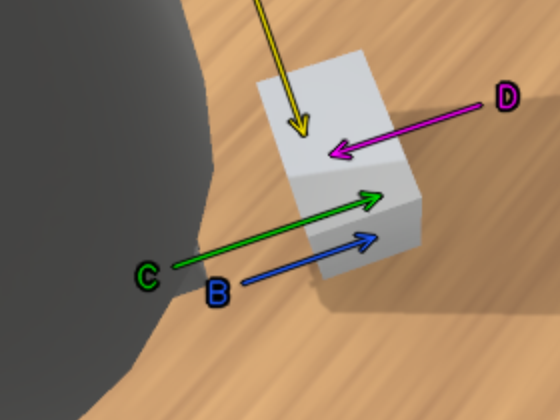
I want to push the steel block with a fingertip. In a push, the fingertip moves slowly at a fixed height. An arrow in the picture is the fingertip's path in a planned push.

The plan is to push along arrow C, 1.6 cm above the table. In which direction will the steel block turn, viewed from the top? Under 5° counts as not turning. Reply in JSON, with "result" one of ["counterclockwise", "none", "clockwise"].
{"result": "counterclockwise"}
